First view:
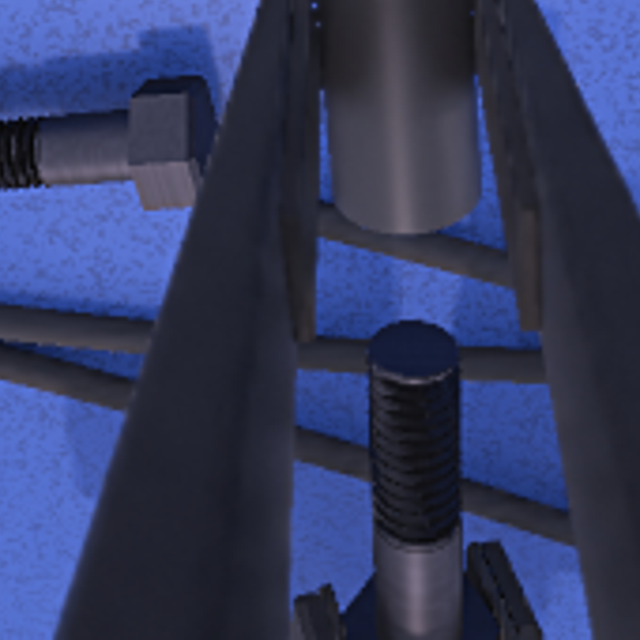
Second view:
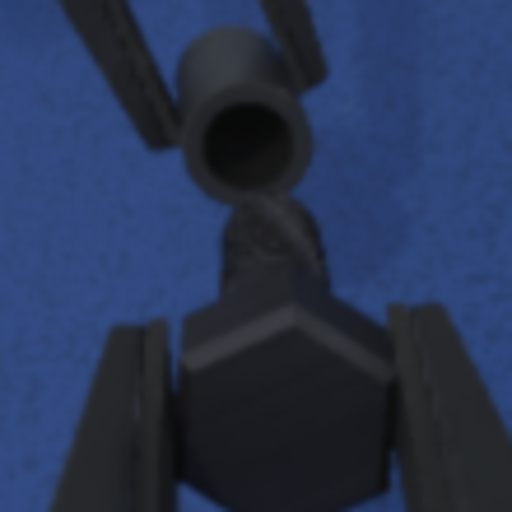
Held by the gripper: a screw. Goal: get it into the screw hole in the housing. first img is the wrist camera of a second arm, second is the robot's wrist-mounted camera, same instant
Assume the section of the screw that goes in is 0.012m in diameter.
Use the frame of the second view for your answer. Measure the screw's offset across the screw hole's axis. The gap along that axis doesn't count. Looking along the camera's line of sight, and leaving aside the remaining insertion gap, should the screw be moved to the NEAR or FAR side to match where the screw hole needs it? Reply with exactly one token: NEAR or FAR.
NEAR
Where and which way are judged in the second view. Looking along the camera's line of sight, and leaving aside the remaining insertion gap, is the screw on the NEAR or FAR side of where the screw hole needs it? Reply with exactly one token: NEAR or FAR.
FAR
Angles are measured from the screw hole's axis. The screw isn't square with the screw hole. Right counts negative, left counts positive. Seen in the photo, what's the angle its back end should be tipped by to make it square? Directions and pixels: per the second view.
-3°
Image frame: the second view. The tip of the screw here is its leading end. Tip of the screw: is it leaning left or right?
Right.
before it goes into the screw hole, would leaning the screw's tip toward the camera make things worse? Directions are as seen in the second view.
no
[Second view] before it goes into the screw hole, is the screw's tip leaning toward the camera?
no
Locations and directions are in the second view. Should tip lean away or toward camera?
toward
